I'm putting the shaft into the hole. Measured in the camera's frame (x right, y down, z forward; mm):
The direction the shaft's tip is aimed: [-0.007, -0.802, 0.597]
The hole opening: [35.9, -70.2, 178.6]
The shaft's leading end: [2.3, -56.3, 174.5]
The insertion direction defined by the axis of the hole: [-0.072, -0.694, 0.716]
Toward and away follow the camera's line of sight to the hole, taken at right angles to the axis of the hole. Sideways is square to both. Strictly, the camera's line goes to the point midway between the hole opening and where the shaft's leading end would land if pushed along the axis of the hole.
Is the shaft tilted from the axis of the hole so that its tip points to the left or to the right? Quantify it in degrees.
6.9 deg right
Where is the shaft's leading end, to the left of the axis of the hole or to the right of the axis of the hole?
Left
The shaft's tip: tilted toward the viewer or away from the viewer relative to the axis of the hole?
Toward
